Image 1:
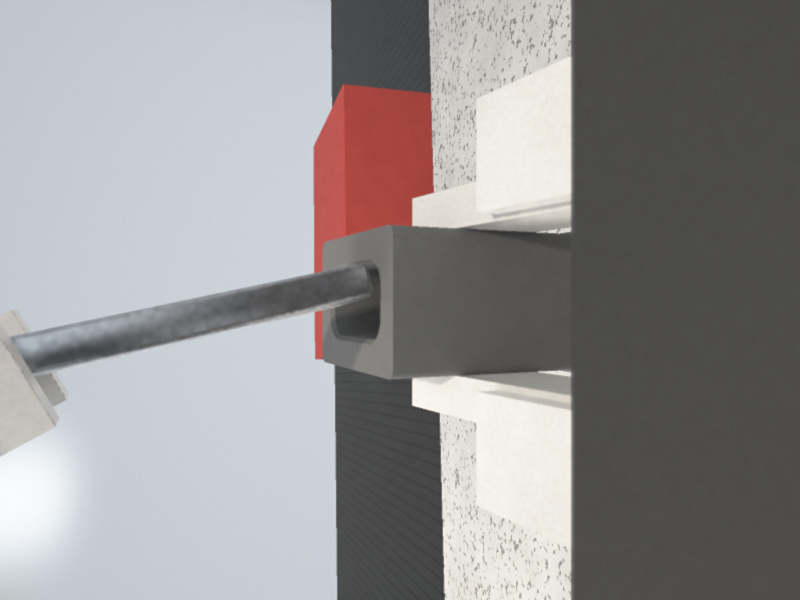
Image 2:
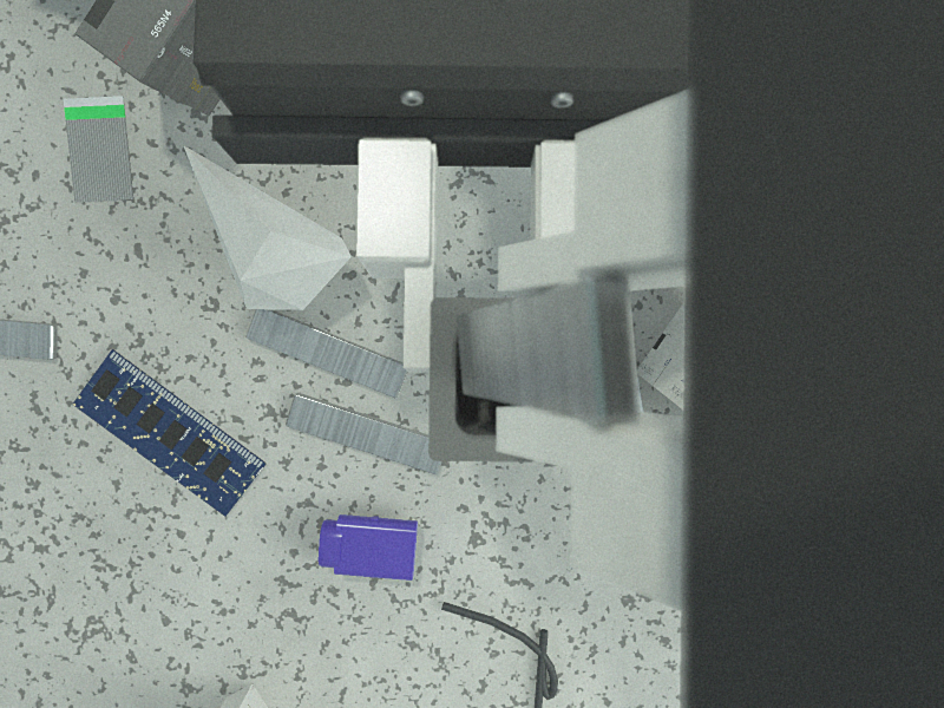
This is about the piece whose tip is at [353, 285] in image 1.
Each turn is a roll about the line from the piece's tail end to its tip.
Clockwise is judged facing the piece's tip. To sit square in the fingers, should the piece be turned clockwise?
No
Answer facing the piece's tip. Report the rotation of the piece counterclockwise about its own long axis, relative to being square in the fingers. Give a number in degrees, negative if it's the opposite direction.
-5.6
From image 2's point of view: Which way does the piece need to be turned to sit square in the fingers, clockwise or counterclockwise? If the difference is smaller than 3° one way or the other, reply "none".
Clockwise
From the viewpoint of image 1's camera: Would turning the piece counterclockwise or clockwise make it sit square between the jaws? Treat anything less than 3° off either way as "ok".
Clockwise
